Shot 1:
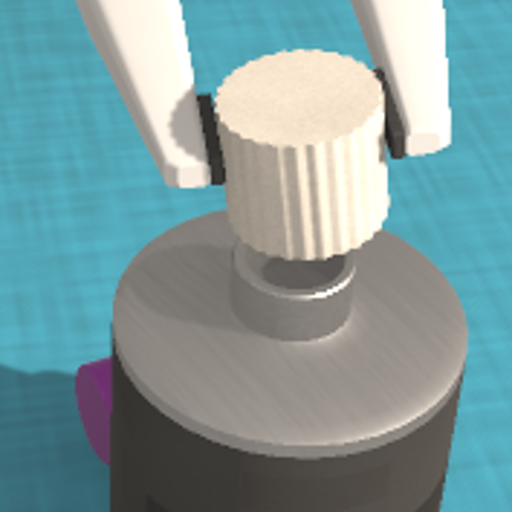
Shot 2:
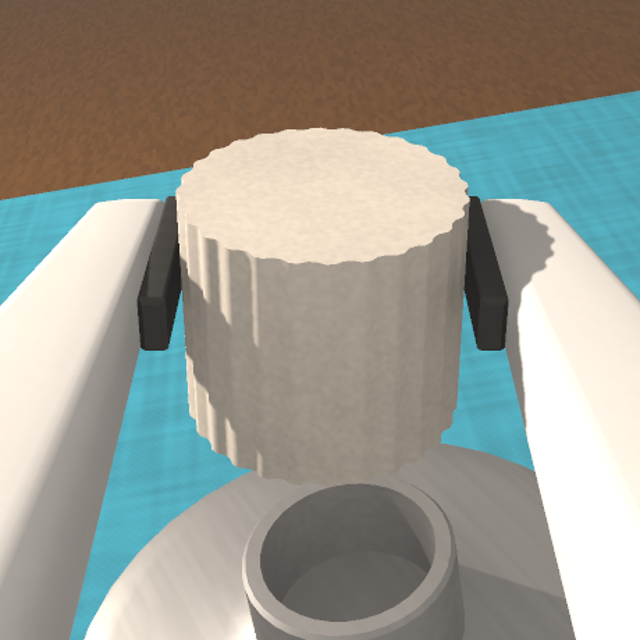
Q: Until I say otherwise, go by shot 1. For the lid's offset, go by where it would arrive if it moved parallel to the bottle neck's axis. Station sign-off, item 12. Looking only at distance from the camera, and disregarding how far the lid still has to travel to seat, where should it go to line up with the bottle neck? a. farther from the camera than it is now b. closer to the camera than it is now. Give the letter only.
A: a
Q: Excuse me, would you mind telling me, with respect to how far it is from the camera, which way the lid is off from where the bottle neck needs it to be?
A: Too near the camera
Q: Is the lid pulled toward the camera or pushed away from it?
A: pulled
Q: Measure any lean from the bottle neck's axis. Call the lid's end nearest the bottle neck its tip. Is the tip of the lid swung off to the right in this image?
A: Yes.
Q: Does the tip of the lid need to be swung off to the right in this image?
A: No.
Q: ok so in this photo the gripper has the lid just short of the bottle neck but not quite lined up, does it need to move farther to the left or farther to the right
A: farther to the left
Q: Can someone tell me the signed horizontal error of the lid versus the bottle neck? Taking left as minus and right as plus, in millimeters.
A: +2 mm
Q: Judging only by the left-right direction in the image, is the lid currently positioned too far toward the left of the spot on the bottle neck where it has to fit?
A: No
